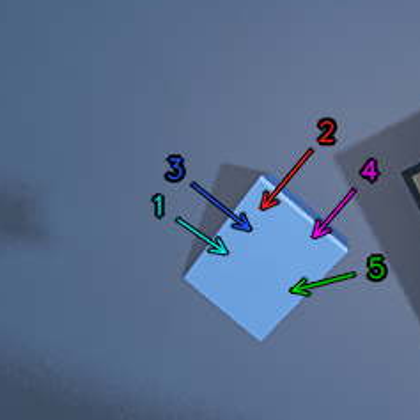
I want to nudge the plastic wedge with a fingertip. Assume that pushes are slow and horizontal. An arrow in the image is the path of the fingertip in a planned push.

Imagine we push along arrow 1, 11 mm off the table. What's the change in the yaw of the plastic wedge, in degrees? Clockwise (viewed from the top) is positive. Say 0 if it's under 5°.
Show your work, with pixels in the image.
The push goes from (178, 219) to (225, 252).
In the image, it goes mostly right.
The center of mass is at (274, 247).
The push's line passes below the center of mass.
Pushing right, below the center of mass, turns it counterclockwise.
Answer: -13
